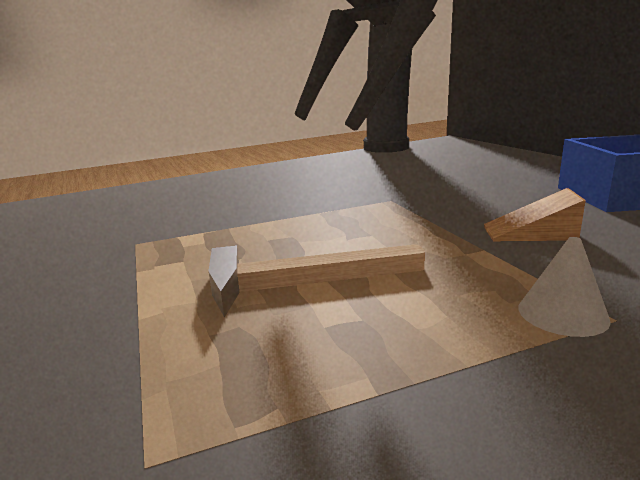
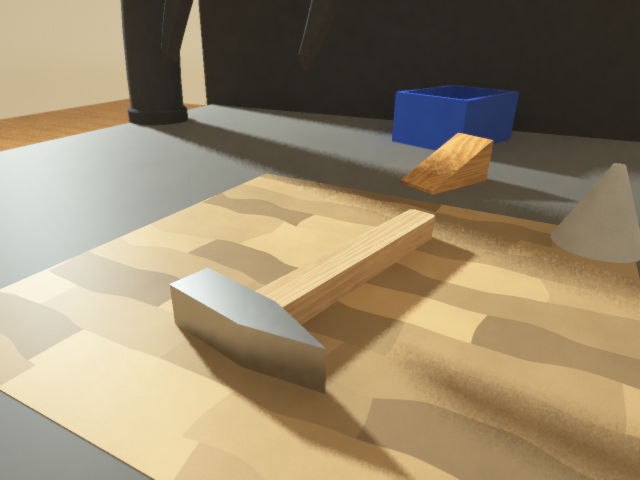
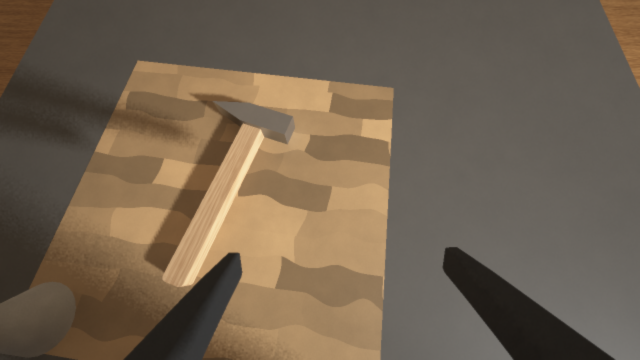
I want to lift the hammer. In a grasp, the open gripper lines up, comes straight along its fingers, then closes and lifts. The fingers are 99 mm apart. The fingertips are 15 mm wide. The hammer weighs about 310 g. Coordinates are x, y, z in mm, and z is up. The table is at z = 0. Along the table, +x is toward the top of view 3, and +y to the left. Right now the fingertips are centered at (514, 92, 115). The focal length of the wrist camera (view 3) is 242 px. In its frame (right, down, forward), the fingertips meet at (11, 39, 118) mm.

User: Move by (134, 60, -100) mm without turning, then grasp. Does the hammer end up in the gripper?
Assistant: Yes.

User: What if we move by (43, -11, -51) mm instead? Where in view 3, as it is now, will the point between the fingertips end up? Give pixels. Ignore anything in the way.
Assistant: (350, 199)
